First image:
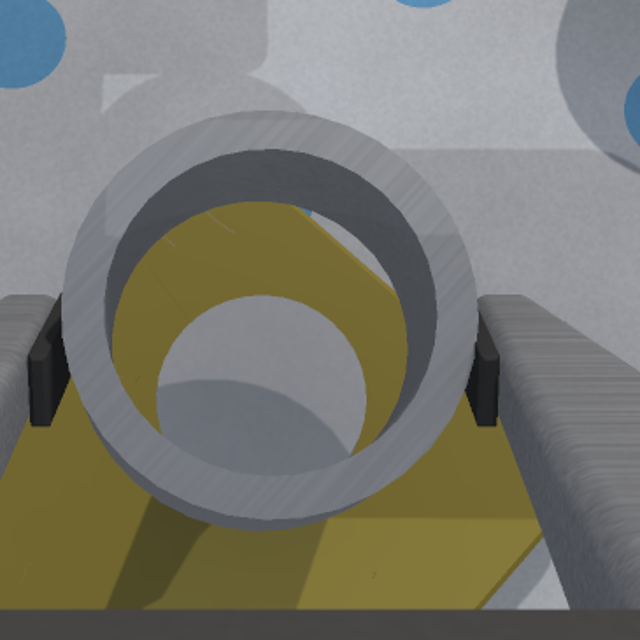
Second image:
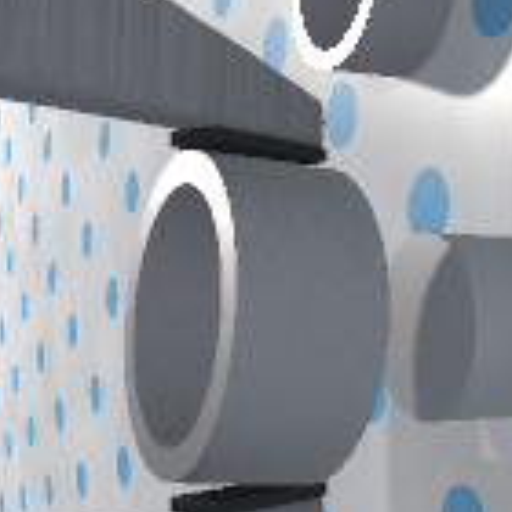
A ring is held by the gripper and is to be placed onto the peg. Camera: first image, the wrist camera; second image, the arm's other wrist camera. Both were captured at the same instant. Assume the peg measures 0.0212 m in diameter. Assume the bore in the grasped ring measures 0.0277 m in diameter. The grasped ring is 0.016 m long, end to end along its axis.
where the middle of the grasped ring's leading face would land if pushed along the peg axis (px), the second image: (407, 326)
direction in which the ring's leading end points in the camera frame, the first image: [-0.07, 0.22, 0.97]
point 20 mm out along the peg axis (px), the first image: (257, 365)

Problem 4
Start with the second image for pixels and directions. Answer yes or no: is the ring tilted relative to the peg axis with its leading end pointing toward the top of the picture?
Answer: no
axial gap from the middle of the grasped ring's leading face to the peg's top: 12.1 mm
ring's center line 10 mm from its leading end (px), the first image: (267, 323)
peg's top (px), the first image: (261, 398)
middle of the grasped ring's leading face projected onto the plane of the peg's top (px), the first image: (262, 365)

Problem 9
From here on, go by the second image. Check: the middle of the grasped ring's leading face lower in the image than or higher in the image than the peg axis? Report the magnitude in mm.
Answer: 0.1 mm higher

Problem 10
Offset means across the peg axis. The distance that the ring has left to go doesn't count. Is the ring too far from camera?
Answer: Yes
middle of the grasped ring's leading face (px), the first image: (260, 343)
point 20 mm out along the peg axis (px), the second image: (258, 328)
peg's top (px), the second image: (422, 327)
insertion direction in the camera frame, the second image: [0.89, 0.00, 0.46]
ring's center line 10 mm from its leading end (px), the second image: (227, 319)
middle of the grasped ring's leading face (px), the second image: (311, 326)

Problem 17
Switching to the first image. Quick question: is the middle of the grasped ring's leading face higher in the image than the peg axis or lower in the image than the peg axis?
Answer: higher

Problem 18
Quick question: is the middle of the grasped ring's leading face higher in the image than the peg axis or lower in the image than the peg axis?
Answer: higher
